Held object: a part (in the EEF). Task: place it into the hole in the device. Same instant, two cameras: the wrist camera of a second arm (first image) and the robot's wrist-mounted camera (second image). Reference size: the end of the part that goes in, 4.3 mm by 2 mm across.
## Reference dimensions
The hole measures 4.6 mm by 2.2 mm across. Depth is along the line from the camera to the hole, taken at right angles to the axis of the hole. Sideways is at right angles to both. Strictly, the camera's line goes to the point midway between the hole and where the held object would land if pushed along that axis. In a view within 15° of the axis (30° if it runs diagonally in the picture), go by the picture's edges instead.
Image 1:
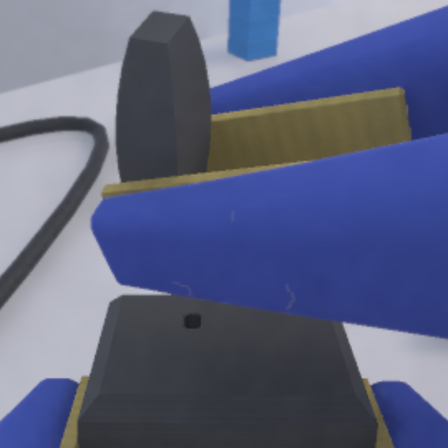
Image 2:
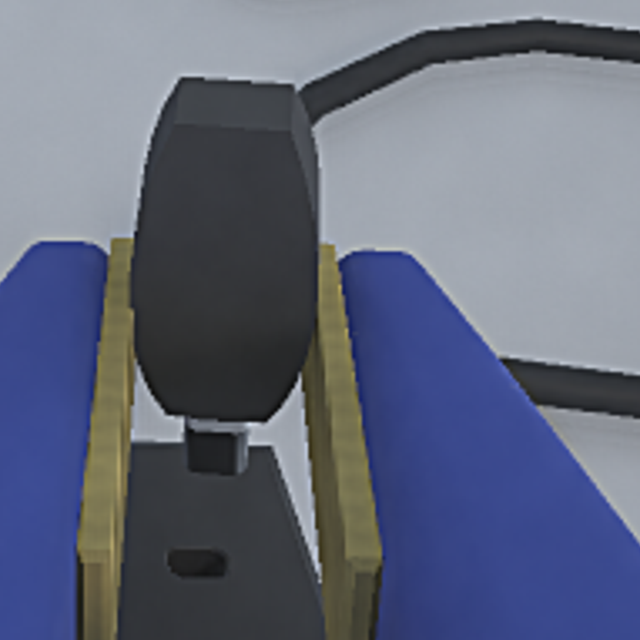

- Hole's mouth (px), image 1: (192, 320)
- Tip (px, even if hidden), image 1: (172, 270)
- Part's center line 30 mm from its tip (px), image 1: (160, 42)
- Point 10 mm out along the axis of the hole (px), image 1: (192, 248)
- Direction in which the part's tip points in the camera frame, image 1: [0.00, 0.69, 0.72]
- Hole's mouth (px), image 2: (198, 561)
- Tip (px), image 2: (214, 463)
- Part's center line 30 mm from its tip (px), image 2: (233, 126)
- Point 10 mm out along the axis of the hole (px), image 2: (253, 471)
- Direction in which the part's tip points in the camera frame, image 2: [-0.02, 0.74, 0.67]
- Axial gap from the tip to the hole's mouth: 7.5 mm
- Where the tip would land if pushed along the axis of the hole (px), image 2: (175, 530)
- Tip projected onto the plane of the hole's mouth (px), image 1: (172, 323)
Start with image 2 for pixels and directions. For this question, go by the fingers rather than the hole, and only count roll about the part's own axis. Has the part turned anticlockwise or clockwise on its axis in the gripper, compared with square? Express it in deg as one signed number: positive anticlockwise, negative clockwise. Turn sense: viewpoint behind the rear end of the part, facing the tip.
-4
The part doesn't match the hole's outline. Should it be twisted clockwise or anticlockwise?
anticlockwise
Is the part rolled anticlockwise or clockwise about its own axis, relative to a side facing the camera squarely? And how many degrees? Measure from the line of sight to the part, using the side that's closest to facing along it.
Clockwise, 1 deg
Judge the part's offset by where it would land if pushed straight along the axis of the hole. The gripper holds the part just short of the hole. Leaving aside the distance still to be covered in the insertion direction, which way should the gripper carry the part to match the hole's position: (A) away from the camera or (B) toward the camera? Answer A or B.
B
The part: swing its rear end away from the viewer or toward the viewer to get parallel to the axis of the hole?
Away
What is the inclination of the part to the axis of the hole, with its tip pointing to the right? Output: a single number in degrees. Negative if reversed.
16
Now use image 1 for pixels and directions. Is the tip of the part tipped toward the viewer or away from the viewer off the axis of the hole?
Away
